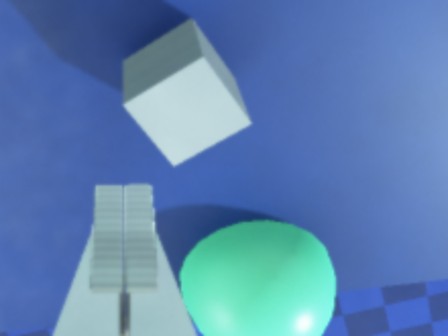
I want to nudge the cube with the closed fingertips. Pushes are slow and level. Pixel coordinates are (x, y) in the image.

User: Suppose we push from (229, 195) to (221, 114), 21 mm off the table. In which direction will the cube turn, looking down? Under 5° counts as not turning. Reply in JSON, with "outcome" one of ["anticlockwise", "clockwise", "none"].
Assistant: {"outcome": "anticlockwise"}
